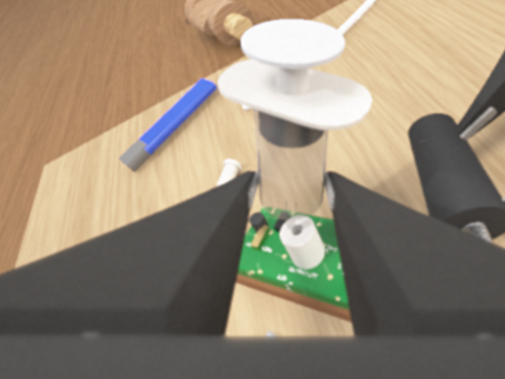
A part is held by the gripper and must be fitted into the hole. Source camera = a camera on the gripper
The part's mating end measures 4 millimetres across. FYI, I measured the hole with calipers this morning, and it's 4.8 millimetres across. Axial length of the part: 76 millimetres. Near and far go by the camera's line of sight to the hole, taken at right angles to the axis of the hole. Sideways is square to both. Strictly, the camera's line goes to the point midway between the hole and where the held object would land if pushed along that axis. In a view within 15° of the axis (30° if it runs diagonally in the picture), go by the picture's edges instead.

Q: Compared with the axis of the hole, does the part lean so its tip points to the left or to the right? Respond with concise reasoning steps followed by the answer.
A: Tip at [290, 226]
50 mm back along its center line: [292, 117]
If it were straight, that would be at [239, 125]
The difference has a component of 49.3 px to the right
At about 3.34 px/mm, that's 49.3 / 3.34 = 14.8 mm
Its back end leans asin(14.8 / 50) = 17° that way, so its tip points to the left
Answer: Left
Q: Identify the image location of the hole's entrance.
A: [296, 229]
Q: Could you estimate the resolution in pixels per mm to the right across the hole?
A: 2.7
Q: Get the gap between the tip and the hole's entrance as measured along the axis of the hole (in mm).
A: 3.6
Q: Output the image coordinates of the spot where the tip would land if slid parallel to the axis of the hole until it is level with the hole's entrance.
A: [293, 231]
